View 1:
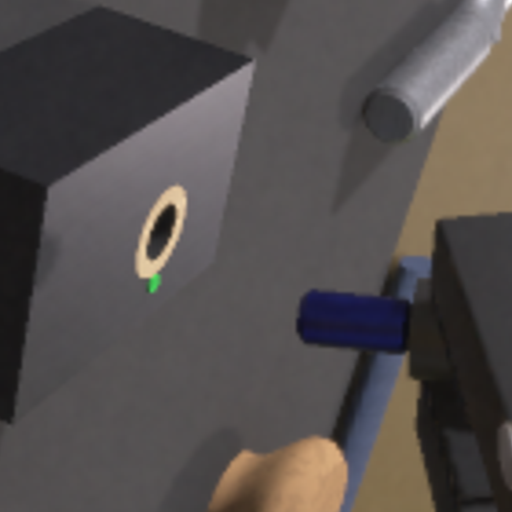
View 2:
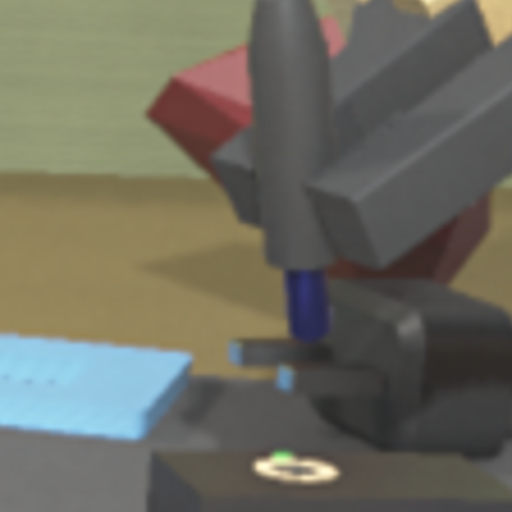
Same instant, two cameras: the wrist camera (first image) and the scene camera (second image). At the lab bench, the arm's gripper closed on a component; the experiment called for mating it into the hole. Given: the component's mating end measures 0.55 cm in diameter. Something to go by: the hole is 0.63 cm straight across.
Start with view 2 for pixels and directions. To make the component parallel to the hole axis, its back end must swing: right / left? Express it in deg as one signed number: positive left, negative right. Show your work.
Tip at [310, 336]
30 mm back along its center line: [292, 107]
If it were straight, that would be at [332, 95]
The difference has a component of 39.2 px left
At about 8.31 px/mm, that's 39.2 / 8.31 = 4.7 mm
Its back end leans asin(4.7 / 30) = 9° that way, so its tip points right
=> -9

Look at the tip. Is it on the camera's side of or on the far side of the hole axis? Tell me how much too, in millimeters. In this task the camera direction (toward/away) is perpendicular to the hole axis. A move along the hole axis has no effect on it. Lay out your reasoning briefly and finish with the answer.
View 2: tip at [310, 336], hole at [295, 469]
View 1: tip at [300, 316], hole at [161, 232]
Let g be the gap along the axis, d the offset away from view 2's camera, and s the offset to the right in view 2
s ≈ 0.3 mm
In view 2 it looks 16.8 mm out along the axis: 0.98 g + 0.22 d = 16.8
In view 1 it looks 2.6 mm across the axis (down is positive): 0.98 d + 0.18 s = 2.6
Solving: g = 16.6 mm, d = 2.6 mm
=> 2.6 mm to the far side

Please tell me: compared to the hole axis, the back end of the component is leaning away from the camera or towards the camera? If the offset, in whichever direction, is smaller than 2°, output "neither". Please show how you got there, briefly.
If it were straight, the component would be seen about 80° from end-on
It's seen about 66° from end-on
Its back end leans 80 - 66 = 14° towards the camera, so its tip points away from the camera
=> Towards
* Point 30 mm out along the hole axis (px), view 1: [437, 342]
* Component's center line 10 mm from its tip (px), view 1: [403, 327]
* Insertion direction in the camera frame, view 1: [-0.87, -0.35, 0.35]
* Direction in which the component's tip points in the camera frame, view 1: [-0.97, -0.09, 0.24]
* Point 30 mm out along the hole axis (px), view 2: [317, 232]
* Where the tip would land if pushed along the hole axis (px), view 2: [298, 465]
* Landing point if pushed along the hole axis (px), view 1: [152, 256]

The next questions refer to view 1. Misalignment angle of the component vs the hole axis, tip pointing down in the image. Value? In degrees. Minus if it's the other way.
16

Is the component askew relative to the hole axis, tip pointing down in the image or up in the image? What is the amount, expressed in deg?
16° down
